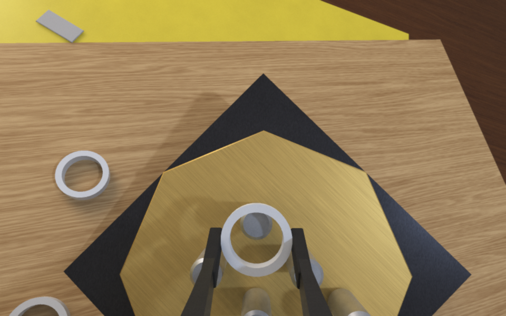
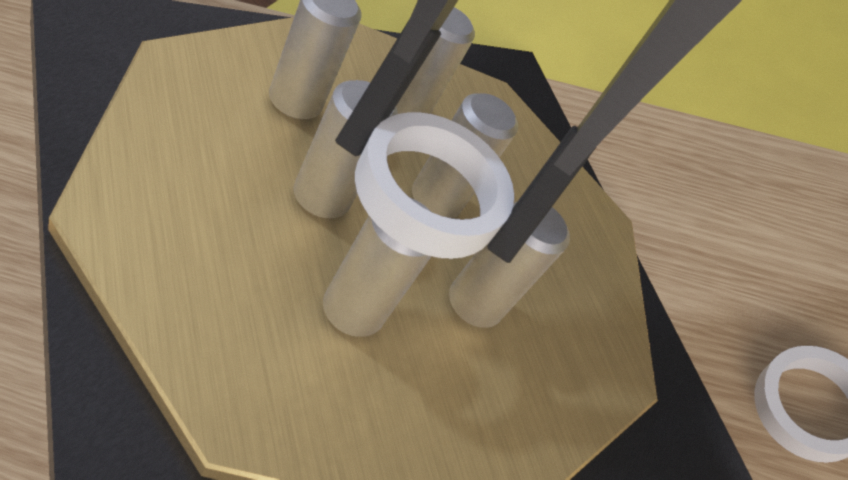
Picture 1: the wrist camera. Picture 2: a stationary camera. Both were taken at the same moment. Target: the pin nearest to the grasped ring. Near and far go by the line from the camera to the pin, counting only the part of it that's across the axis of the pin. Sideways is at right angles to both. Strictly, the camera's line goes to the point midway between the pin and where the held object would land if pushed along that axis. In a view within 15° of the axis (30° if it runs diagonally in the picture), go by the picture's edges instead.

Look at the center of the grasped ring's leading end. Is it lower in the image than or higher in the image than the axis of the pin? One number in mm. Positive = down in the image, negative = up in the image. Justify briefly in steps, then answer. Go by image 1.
Leading end at (256, 237), pin at (256, 223)
Gap along the axis ≈ 4.4 mm
Pushed straight on, it lands at (256, 235)
Its miss has a component of 11.9 px down in the image
Scale that way ≈ 1.66 px/mm
Offset = 11.9 / 1.66 = 7.2 mm
=> 7.2
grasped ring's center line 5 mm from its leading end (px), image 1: (256, 238)
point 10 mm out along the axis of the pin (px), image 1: (256, 226)
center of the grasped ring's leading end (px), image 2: (427, 195)
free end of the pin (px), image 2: (409, 220)
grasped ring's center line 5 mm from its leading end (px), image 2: (435, 183)
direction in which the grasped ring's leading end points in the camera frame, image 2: [-0.40, 0.58, 0.71]
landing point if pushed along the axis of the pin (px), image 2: (421, 205)
